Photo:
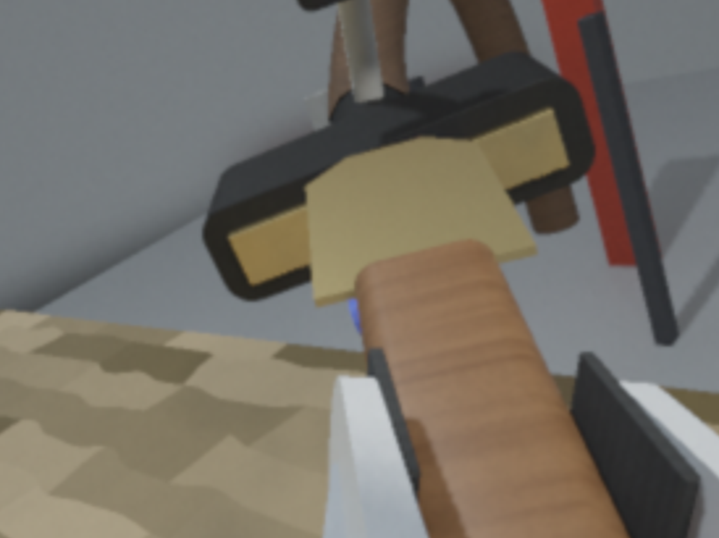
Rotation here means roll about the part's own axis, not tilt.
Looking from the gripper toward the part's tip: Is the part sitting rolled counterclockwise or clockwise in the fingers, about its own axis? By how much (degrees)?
counterclockwise, 17.6 degrees

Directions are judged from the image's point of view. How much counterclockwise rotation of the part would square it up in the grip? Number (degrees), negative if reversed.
-17.6

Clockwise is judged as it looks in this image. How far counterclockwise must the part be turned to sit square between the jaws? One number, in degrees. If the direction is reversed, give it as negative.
-17.6

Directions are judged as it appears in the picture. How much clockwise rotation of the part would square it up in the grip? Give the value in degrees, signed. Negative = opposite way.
17.6
